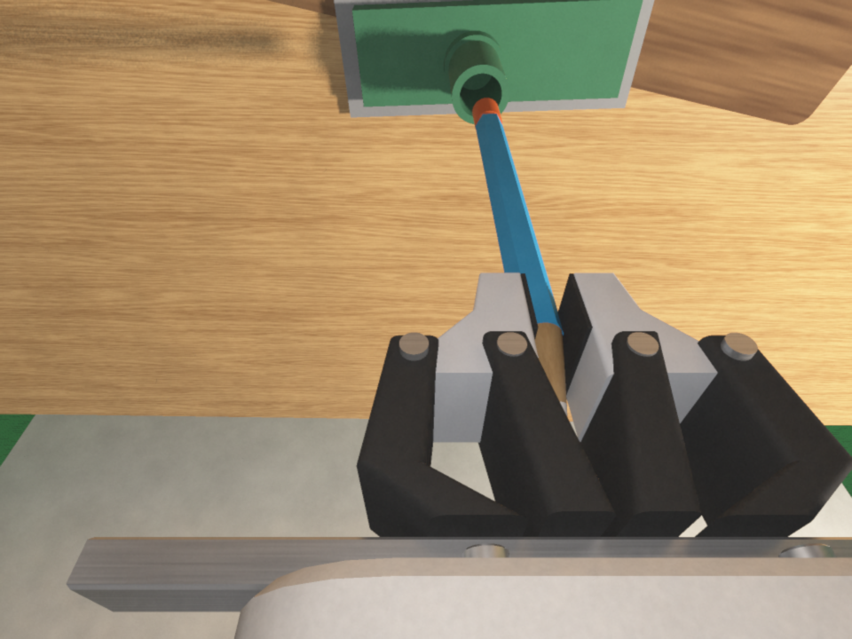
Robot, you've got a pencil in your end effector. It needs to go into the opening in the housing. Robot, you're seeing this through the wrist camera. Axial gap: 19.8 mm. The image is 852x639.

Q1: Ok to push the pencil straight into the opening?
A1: Yes. It's lined up and straight, so slide it straight in.
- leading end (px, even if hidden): [485, 110]
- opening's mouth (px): [480, 96]
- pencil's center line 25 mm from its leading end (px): [492, 140]
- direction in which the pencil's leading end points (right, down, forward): [0.00, -0.71, 0.70]
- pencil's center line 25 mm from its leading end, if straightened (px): [492, 140]
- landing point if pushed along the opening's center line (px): [480, 90]
